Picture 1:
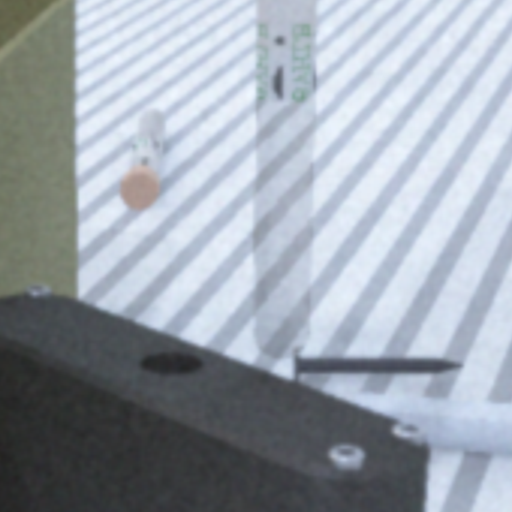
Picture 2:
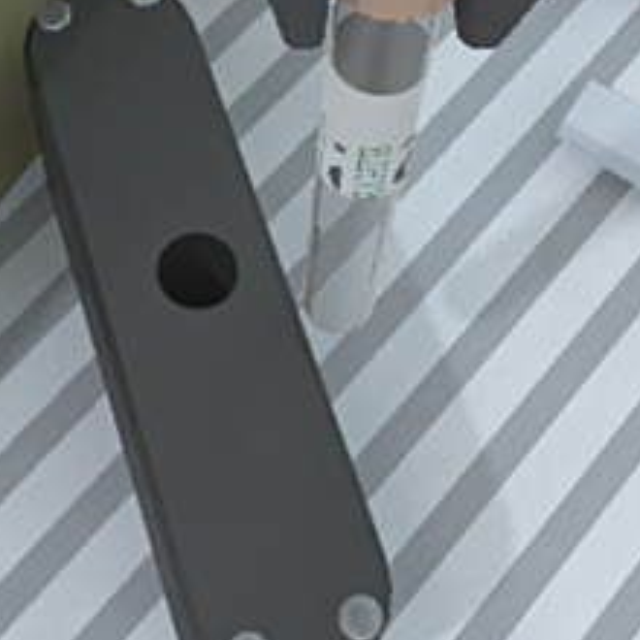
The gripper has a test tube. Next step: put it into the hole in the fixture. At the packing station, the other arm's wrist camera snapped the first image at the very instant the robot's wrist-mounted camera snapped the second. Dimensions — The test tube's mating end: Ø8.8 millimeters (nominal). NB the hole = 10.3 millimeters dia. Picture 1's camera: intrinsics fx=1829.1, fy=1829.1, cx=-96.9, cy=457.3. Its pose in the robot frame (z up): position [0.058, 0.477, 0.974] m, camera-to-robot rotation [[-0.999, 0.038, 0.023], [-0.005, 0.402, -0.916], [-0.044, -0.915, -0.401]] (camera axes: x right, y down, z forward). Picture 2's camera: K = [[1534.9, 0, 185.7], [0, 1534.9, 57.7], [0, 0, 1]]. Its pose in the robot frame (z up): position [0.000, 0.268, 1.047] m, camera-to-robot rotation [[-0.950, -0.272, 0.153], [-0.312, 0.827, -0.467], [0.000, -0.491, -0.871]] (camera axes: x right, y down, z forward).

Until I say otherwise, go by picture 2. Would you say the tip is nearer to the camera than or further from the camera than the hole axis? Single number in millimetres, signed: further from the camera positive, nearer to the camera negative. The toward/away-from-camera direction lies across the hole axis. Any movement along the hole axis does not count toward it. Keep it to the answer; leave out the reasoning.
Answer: -2.6

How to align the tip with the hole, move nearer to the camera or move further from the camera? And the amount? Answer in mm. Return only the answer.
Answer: Further, 2.6 mm

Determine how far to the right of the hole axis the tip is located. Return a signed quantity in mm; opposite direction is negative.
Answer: 17.6

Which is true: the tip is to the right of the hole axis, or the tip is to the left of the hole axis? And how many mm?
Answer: Right, 17.6 mm

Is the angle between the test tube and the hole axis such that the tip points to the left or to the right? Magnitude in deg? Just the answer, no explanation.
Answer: Right, 1°
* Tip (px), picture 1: [281, 357]
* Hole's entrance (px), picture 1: [171, 363]
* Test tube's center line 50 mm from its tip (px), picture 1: [286, 46]
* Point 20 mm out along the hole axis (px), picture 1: [173, 244]
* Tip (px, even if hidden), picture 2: [336, 309]
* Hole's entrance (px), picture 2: [197, 270]
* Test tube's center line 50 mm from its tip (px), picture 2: [367, 124]
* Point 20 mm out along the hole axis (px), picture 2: [198, 205]
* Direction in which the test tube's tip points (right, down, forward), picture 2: [0.03, 0.49, 0.87]
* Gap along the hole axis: 0.2 mm
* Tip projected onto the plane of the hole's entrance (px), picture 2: [335, 309]
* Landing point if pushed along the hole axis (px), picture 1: [281, 358]
